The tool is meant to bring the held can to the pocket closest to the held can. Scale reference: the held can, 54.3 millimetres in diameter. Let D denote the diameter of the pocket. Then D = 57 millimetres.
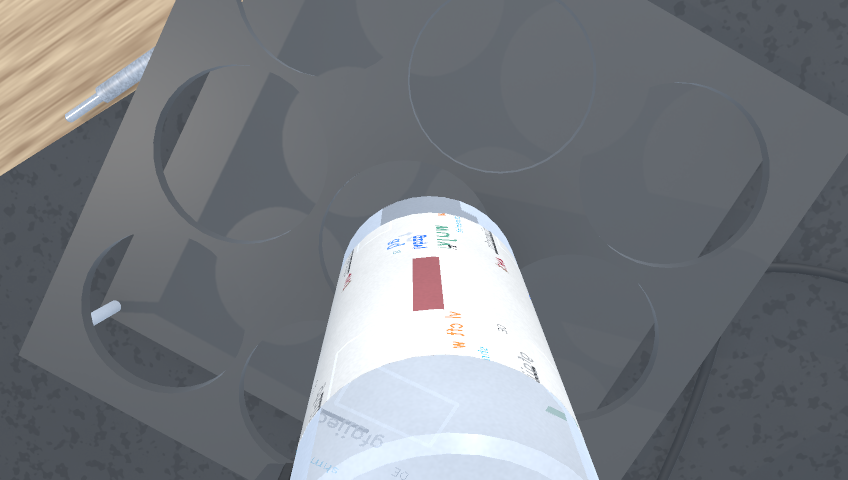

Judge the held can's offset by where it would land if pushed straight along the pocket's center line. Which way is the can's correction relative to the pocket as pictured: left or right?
Left

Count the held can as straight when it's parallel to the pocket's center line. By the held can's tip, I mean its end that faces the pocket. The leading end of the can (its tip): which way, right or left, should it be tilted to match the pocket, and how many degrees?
Right, 5°

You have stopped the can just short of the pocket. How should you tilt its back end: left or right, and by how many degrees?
Left, 5°

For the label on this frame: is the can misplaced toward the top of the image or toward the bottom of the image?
Bottom

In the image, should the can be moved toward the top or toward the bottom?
Top

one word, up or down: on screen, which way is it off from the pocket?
down

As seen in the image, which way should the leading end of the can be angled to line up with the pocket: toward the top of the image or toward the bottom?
bottom

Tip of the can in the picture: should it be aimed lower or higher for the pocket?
lower
